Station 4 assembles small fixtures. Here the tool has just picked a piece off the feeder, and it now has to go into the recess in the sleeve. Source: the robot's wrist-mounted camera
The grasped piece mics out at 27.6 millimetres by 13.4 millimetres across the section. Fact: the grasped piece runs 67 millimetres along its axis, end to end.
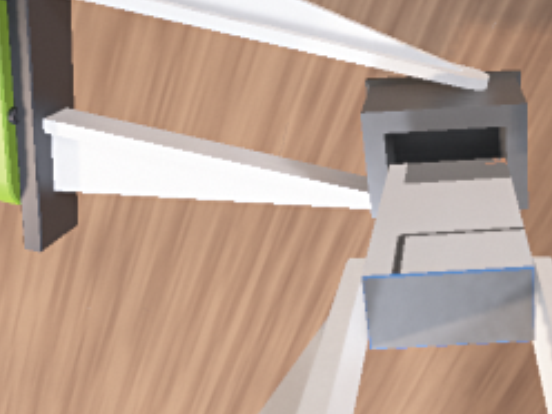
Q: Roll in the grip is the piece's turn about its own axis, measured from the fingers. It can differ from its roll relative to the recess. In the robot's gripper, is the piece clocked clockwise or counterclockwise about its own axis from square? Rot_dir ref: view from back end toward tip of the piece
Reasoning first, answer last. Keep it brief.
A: Across its tip, its midline runs from x=392, y=191 to x=506, y=184
Square in the fingers, that would run from x=392, y=188 to x=506, y=187
So it's rolled about 3° counterclockwise
Answer: counterclockwise
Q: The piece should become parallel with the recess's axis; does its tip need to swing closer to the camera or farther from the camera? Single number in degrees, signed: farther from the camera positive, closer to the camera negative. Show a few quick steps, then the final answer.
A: If it were straight, the piece would be seen about 19° from end-on
It's seen about 17° from end-on
Its back end leans 19 - 17 = 2° closer to the camera, so its tip points farther from the camera
Answer: -2
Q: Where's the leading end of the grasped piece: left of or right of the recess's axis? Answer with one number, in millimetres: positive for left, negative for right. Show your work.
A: Tip at x=449, y=188, recess at x=446, y=162
Gap along the axis ≈ 20.8 mm
Pushed straight in, it lands at x=448, y=162
Its miss has a component of 1.5 px right
Scale that way ≈ 3.77 px/mm
Offset = 1.5 / 3.77 = 0.4 mm
Answer: -0.4
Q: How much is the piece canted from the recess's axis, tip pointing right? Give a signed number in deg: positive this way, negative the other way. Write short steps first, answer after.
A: Tip at x=449, y=188
50 mm back along its center line: x=449, y=270
If it were straight, that would be at x=452, y=279
The difference has a component of 2.9 px left
At about 5.47 px/mm, that's 2.9 / 5.47 = 0.5 mm
Its back end leans asin(0.5 / 50) = 1° that way, so its tip points right
Answer: 1
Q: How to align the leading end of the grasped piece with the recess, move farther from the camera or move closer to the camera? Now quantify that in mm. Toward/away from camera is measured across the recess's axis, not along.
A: 0.2 mm farther
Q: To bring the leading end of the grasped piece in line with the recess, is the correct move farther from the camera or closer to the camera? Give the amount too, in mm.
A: 0.2 mm farther
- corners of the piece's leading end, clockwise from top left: x=389, y=164, x=505, y=157, x=507, y=211, x=395, y=217
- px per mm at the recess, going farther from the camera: 3.7
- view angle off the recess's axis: 17°
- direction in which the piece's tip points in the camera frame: [0.00, -0.44, 0.90]
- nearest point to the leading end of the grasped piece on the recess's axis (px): x=447, y=188
